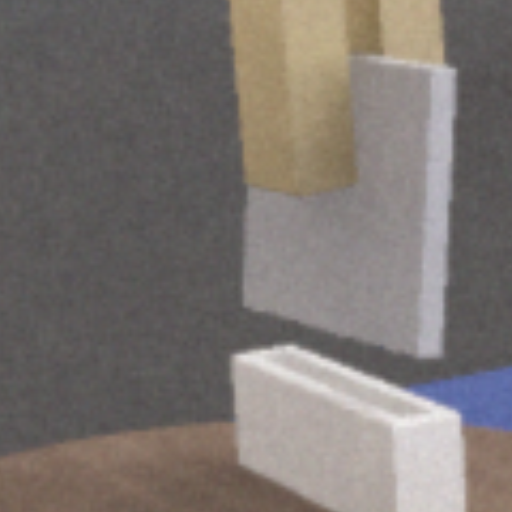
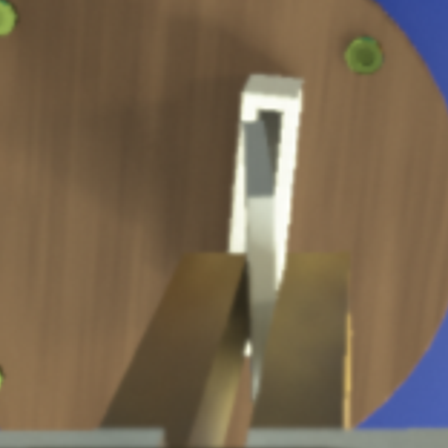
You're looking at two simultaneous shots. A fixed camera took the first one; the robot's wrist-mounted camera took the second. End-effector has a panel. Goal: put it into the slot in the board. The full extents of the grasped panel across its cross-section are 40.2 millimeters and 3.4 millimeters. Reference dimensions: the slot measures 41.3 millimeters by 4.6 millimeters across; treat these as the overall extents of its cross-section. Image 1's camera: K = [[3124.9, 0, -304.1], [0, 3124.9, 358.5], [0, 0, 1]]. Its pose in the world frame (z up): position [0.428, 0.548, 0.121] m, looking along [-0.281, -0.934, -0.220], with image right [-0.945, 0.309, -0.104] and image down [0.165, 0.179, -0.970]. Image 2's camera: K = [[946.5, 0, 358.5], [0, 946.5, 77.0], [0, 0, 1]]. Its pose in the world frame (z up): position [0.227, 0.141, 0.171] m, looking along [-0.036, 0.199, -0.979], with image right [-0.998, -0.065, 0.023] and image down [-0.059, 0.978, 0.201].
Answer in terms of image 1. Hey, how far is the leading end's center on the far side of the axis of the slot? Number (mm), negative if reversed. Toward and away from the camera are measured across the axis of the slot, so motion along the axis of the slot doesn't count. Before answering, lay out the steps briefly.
Image 1: leading end at [337, 330], slot at [340, 382]
Image 2: leading end at [256, 242], slot at [258, 229]
Let g be the gap along the axis, d the offset away from image 1's camera, and s the offset to the right in image 1
s ≈ 0.0 mm
In image 1 it looks 6.7 mm out along the axis: 0.97 g + 0.24 d = 6.7
In image 2 it looks 2.1 mm out along the axis: 0.36 g - 0.88 d + 0.31 s = 2.1
Solving: g = 6.8 mm, d = 0.4 mm
Answer: 0.4

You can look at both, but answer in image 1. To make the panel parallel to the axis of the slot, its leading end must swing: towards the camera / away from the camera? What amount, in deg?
away, 3°

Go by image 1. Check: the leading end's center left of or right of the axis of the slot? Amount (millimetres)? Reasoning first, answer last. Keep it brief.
Leading end at [337, 330], slot at [340, 382]
Gap along the axis ≈ 6.8 mm
Pushed straight in, it lands at [340, 381]
Its miss has a component of 0.3 px right
Scale that way ≈ 7.9 px/mm
Offset = 0.3 / 7.9 = 0.0 mm
Answer: 0.0 mm

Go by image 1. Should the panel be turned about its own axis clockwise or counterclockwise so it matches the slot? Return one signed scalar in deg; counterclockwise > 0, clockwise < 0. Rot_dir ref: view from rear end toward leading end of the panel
-7

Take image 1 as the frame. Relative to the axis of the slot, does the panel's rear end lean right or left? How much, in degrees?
right, 6°

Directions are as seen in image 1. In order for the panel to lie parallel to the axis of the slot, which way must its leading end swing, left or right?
right
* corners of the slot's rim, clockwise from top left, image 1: [254, 355], [285, 350], [434, 412], [400, 418]
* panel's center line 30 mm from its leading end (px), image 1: [347, 97]
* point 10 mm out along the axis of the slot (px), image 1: [335, 307]
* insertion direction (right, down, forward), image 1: [0.10, 0.97, 0.22]
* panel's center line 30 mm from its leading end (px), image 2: [263, 330]
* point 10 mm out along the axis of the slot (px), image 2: [253, 252]
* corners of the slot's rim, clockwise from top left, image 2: [255, 107], [283, 110], [260, 344], [234, 341]
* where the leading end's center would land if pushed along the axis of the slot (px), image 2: [260, 227]

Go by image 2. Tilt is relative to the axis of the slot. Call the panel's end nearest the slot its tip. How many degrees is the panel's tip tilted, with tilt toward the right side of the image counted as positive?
-6°

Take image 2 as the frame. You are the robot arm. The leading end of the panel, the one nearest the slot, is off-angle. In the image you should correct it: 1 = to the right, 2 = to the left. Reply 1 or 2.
1
